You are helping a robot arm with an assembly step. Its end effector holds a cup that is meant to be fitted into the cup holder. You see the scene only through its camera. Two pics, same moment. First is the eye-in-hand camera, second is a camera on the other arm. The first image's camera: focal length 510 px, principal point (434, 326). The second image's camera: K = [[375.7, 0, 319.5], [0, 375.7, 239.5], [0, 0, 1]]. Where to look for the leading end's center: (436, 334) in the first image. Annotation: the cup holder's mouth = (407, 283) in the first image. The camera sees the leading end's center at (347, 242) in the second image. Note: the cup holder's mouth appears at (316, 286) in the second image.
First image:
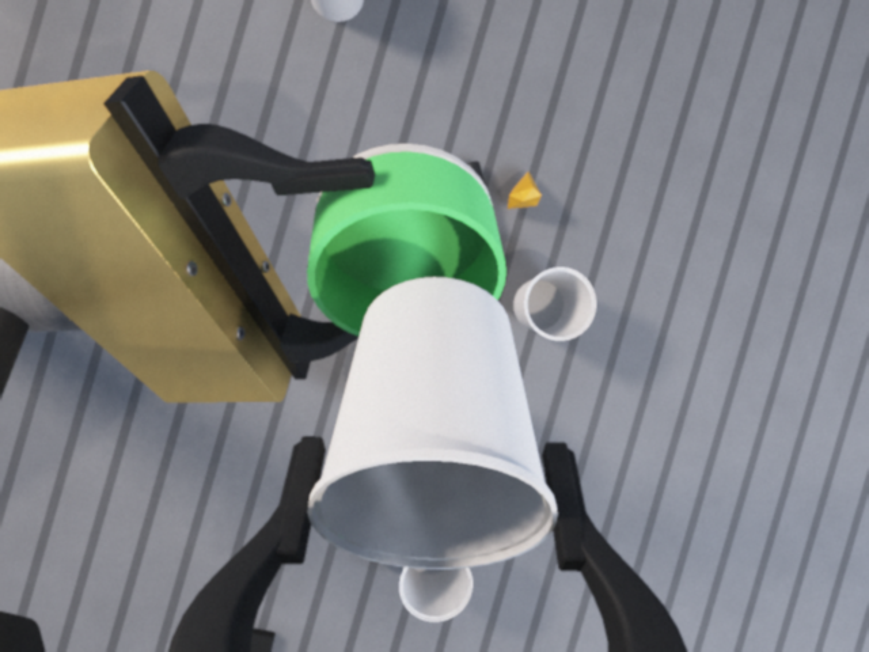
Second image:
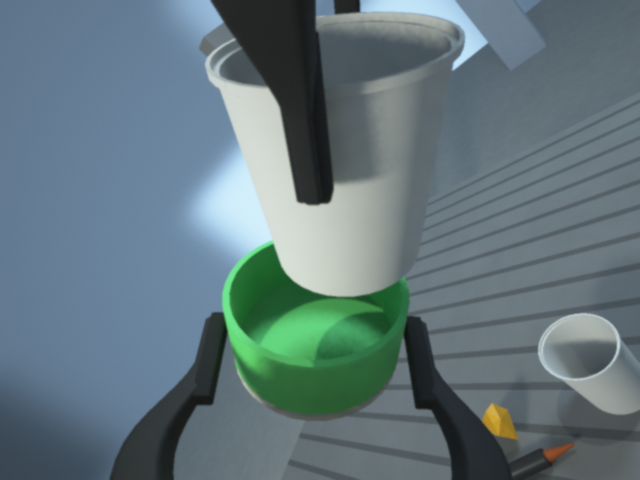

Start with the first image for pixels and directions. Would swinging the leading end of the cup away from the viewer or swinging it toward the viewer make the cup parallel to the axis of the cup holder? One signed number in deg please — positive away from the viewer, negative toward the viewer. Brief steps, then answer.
If it were straight, the cup would be seen about 51° from end-on
It's seen about 46° from end-on
Its rear end leans 51 - 46 = 5° toward the viewer, so its leading end points away from the viewer
=> -5
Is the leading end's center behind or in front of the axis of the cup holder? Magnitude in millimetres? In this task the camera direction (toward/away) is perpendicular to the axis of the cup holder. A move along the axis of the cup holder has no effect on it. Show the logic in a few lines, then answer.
The first image: leading end at (436, 334), cup holder at (407, 283)
The second image: leading end at (347, 242), cup holder at (316, 286)
Let g be the gap along the axis, d the offset away from the first image's camera, and s the offset to the right in the first image
s ≈ 8.0 mm
In the first image it looks 16.6 mm out along the axis: 0.71 g + 0.7 d - 0.02 s = 16.6
In the second image it looks 10.6 mm across the axis (right is positive): 0.99 d + 0.15 s = 10.6
Solving: g = 14.2 mm, d = 9.5 mm
=> behind, 9.5 mm
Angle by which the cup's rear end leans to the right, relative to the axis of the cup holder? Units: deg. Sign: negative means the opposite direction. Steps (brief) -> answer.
Leading end at (436, 334)
50 mm back along its center line: (433, 476)
If it were straight, that would be at (450, 484)
The difference has a component of 16.6 px to the left
At about 3.92 px/mm, that's 16.6 / 3.92 = 4.2 mm
Its rear end leans asin(4.2 / 50) = 5° that way, so its leading end points to the right
=> -5
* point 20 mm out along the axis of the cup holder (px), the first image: (410, 331)
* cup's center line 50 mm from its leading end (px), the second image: (335, 93)
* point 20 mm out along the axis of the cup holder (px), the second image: (315, 240)
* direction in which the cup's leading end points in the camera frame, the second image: [0.11, 0.75, 0.66]
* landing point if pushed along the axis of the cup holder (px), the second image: (345, 273)
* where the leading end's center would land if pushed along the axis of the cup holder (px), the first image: (433, 302)
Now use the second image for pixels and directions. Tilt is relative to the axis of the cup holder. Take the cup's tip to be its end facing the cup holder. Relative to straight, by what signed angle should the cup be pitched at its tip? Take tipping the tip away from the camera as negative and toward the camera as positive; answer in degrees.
+4°
